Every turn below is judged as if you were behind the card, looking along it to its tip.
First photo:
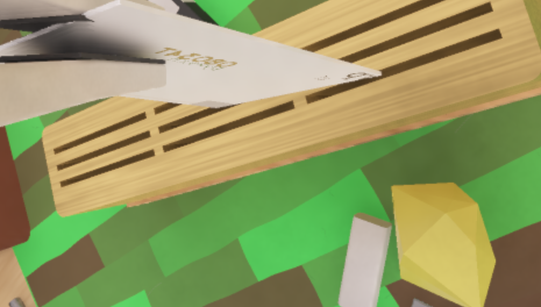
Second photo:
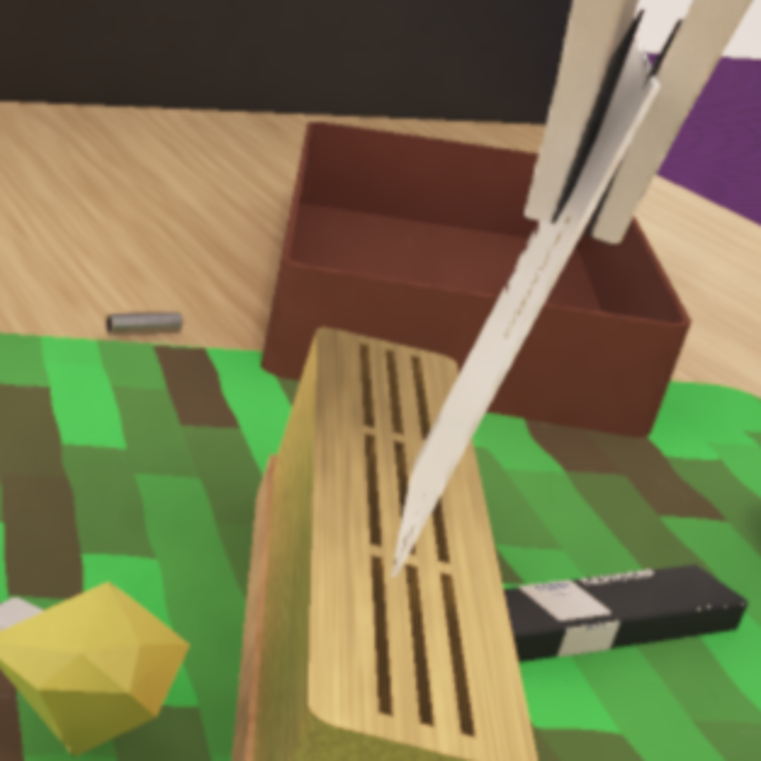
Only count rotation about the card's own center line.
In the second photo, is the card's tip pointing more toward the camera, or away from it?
away
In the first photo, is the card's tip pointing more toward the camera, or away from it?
away
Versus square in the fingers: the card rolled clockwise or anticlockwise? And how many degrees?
9 degrees anticlockwise
